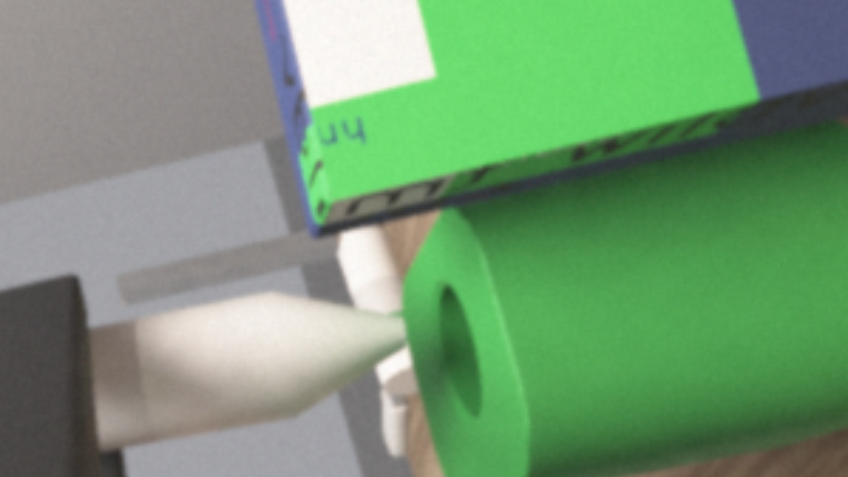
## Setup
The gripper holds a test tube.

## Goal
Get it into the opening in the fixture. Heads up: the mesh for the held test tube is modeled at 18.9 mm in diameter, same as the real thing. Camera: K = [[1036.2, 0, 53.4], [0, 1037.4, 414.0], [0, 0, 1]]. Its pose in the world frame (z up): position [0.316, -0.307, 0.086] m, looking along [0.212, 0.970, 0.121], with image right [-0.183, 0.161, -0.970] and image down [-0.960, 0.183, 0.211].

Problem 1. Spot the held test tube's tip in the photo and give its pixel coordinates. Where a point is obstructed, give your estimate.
(402,332)
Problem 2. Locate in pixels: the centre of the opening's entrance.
(454,352)
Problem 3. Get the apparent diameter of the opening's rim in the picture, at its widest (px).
136 px
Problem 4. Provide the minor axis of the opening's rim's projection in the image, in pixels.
36 px
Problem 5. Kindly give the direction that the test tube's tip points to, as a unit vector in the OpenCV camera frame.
[0.96, -0.18, -0.23]
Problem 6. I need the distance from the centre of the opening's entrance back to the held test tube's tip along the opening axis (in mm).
6.6 mm
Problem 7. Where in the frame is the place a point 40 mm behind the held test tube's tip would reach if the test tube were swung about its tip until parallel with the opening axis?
(129,392)
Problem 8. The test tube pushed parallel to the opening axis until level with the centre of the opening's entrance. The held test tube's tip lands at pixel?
(448,322)
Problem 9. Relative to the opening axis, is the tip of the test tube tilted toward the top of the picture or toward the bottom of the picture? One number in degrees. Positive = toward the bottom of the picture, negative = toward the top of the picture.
1.9
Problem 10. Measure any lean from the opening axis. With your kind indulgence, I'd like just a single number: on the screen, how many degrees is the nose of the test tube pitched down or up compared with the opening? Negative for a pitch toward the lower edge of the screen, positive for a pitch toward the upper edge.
-1.9°
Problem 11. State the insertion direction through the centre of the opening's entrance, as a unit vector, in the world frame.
[0.00, 0.00, -1.00]
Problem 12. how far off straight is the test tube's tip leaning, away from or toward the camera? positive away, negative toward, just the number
-6.2°
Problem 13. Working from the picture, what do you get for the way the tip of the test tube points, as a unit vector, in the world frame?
[-0.05, -0.10, -0.99]
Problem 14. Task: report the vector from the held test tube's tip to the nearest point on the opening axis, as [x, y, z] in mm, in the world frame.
[-4.2, 1.3, 0.0]
